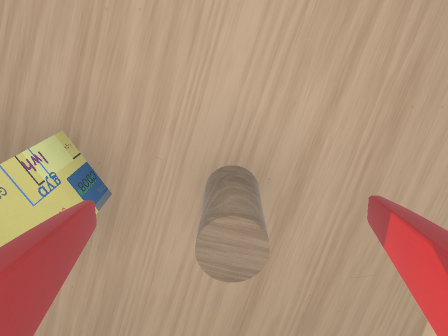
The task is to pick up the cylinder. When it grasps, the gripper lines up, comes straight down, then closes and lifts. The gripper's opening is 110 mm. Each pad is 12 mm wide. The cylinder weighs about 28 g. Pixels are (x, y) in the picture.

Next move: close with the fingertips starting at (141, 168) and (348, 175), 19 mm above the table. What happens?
It slips out as the fingers close.
